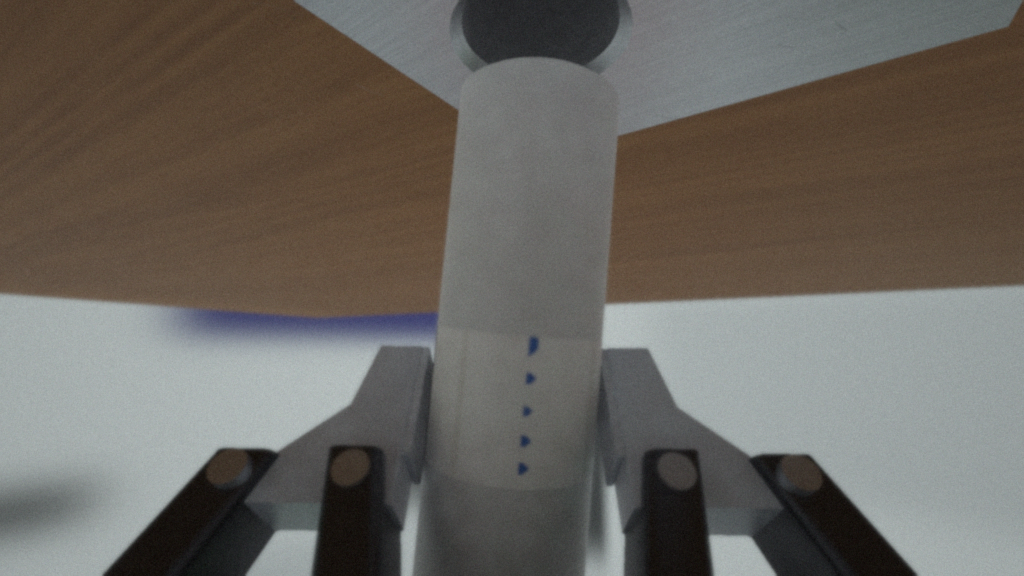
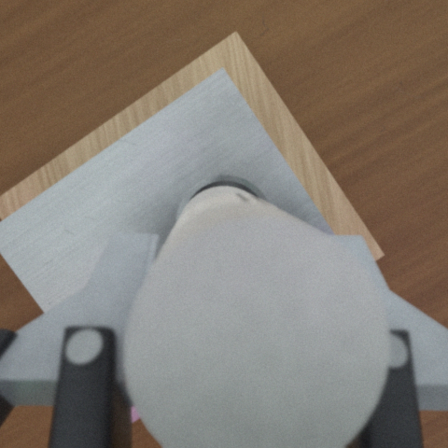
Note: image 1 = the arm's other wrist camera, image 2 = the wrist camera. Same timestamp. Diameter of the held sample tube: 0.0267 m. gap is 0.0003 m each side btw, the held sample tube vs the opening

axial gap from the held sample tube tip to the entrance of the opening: 11.3 mm
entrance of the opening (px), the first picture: [539, 39]
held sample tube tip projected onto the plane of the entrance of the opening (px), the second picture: [224, 224]
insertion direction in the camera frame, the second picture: [0.01, -0.09, 1.00]
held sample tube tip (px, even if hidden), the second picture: [223, 231]
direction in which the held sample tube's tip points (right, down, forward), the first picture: [0.09, -0.99, 0.07]
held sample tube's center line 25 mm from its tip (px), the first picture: [527, 244]
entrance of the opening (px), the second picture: [224, 223]
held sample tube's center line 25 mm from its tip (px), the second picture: [228, 247]
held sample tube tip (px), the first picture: [539, 99]
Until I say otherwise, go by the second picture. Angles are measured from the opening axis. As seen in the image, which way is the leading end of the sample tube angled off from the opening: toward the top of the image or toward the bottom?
bottom
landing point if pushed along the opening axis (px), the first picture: [539, 38]
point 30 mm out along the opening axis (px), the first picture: [539, 205]
